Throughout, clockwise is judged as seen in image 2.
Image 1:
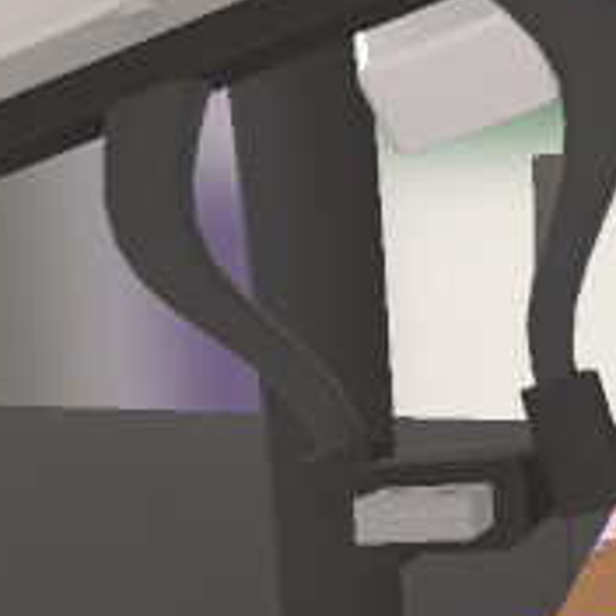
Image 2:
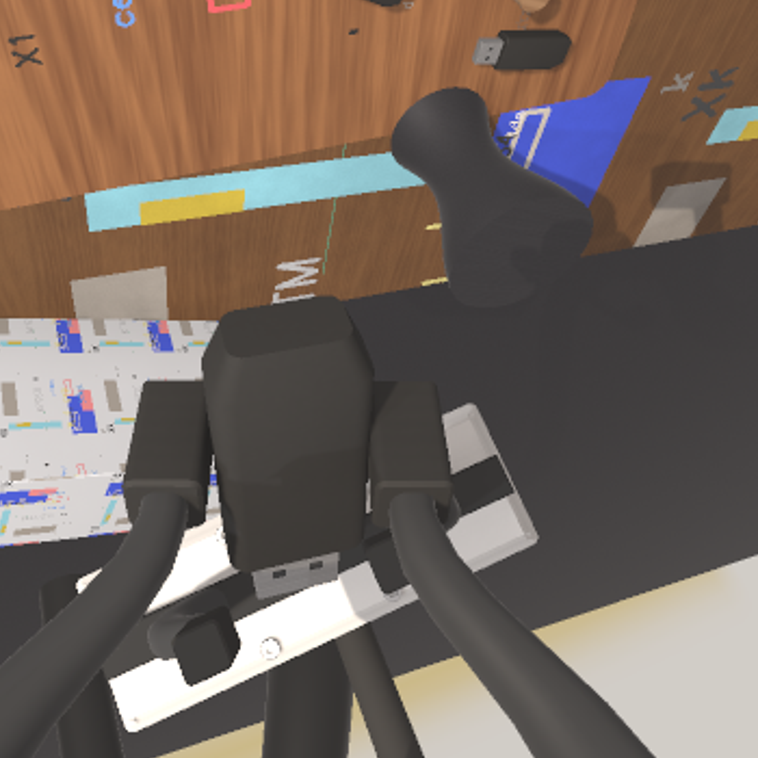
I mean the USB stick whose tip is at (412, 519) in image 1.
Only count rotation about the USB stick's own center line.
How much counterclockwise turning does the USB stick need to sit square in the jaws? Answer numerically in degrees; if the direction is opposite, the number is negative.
-14
